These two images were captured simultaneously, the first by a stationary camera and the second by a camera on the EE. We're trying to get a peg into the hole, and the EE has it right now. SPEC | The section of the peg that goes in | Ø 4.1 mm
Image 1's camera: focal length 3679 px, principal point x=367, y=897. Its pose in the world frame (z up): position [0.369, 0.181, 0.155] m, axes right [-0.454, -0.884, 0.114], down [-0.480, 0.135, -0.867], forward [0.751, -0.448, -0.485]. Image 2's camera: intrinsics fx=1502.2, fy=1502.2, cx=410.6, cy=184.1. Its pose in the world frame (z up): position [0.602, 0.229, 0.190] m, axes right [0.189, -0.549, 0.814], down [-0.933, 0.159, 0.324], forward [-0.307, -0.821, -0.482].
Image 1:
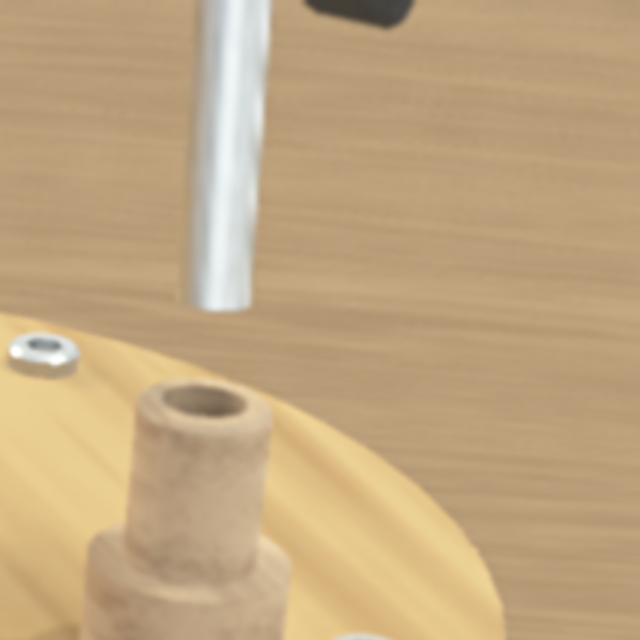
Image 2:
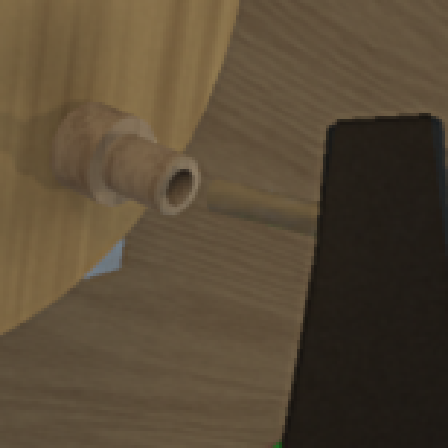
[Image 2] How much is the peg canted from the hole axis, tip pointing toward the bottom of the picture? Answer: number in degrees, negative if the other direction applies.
8.5
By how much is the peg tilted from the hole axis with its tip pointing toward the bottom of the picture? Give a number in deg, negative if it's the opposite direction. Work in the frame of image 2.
8.5
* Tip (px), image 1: x=213, y=301
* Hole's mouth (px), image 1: x=205, y=401
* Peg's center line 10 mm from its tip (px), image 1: x=225, y=119
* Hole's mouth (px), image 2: x=180, y=187
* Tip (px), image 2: x=216, y=196
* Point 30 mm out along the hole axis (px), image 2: x=377, y=273
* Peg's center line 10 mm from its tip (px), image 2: x=284, y=211
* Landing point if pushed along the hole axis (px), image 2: x=182, y=181
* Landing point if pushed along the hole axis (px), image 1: x=204, y=395
